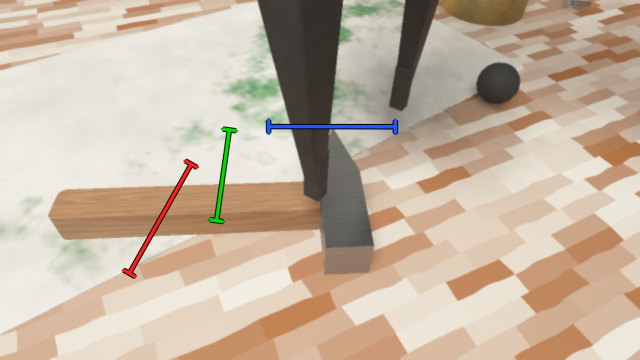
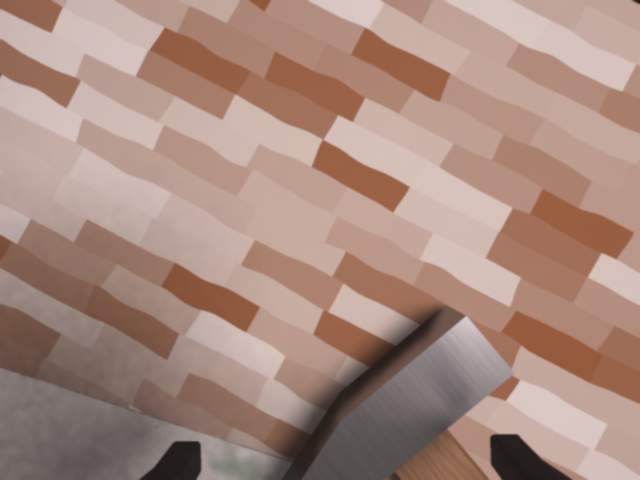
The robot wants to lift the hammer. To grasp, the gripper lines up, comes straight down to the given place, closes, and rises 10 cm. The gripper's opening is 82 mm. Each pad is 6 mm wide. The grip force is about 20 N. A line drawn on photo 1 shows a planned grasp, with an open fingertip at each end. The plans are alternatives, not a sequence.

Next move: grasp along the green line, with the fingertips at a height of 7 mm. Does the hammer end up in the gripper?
No

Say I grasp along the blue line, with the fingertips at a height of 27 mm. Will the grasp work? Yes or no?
No
